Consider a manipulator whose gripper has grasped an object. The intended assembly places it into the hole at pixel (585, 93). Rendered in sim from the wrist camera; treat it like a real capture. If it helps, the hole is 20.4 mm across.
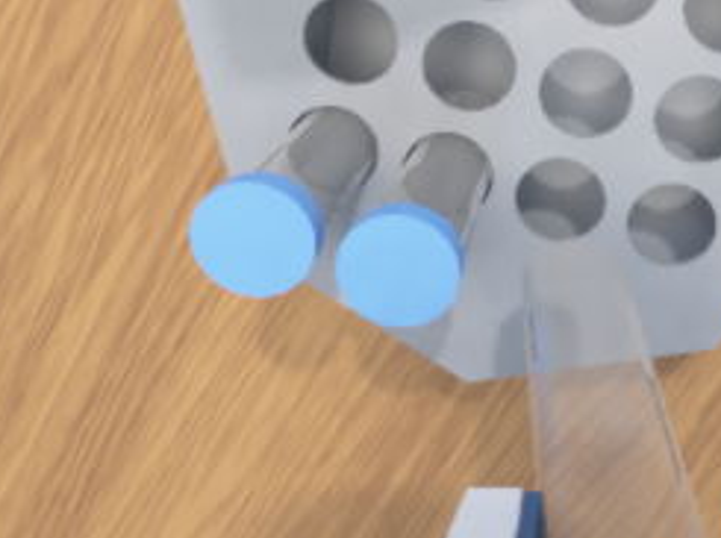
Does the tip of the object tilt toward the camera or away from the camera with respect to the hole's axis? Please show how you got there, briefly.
Tip at (573, 282)
50 mm back along its center line: (608, 468)
If it were straight, that would be at (547, 478)
The difference has a component of 15.0 px toward the camera
At about 6.8 px/mm, that's 15.0 / 6.8 = 2.2 mm
Its back end leans asin(2.2 / 50) = 3° that way, so its tip points away from the camera
So: Away

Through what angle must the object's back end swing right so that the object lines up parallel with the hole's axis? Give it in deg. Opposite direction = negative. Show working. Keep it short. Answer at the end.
Tip at (573, 282)
50 mm back along its center line: (608, 468)
If it were straight, that would be at (547, 478)
The difference has a component of 59.1 px right
At about 8.01 px/mm, that's 59.1 / 8.01 = 7.4 mm
Its back end leans asin(7.4 / 50) = 9° that way, so its tip points left
So: -9

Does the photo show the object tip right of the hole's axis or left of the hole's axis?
Right

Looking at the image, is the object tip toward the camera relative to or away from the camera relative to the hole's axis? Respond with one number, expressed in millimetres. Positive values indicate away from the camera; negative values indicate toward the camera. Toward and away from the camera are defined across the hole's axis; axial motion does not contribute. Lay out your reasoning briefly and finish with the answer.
Tip at (573, 282), hole at (585, 93)
Gap along the axis ≈ 45.3 mm
Pushed straight in, it lands at (586, 182)
Its miss has a component of 87.8 px away from the camera
Scale that way ≈ 4.29 px/mm
Offset = 87.8 / 4.29 = 20.5 mm
So: 20.5

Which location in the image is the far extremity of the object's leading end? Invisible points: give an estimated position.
(567, 324)

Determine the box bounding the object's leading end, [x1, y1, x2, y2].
[526, 239, 618, 324]

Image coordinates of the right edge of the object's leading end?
(618, 285)
